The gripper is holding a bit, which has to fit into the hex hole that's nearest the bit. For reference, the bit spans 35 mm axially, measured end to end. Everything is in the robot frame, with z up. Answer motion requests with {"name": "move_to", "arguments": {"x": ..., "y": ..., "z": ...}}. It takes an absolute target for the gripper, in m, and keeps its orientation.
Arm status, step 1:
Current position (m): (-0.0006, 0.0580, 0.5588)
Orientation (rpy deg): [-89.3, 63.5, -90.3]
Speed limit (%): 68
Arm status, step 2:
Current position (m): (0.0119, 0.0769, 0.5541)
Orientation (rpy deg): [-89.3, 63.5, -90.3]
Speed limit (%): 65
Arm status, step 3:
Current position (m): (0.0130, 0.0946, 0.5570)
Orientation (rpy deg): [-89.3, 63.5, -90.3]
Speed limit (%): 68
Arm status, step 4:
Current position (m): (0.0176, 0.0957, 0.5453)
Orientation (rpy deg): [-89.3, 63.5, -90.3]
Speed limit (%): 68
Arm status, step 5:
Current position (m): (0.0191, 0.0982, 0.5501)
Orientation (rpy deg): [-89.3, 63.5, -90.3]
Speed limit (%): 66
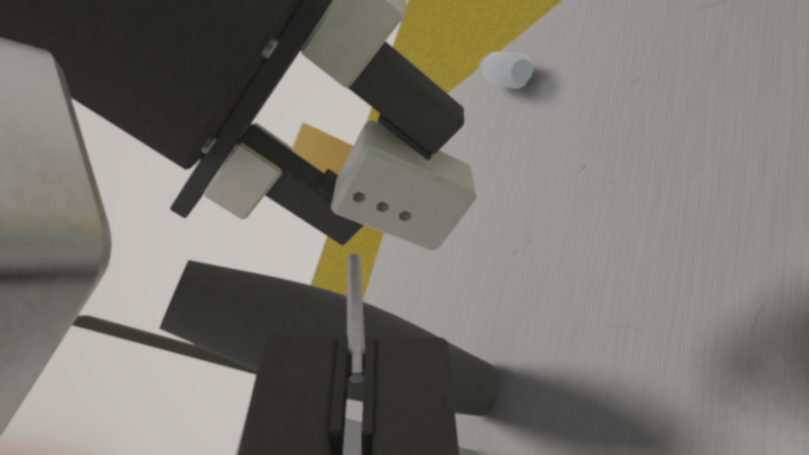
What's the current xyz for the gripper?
(0.0191, 0.0982, 0.5501)
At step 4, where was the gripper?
(0.0176, 0.0957, 0.5453)
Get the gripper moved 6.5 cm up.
{"name": "move_to", "arguments": {"x": 0.0191, "y": 0.0982, "z": 0.6151}}
